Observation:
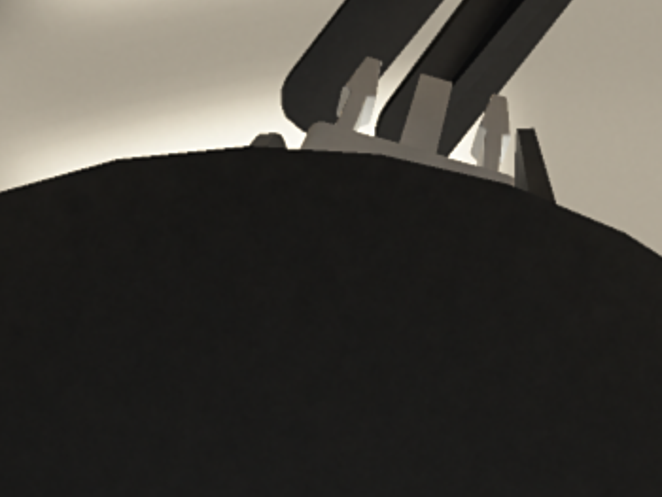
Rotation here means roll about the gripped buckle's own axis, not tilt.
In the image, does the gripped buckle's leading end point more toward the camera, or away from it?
away

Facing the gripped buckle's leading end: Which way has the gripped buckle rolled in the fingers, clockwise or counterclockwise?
counterclockwise
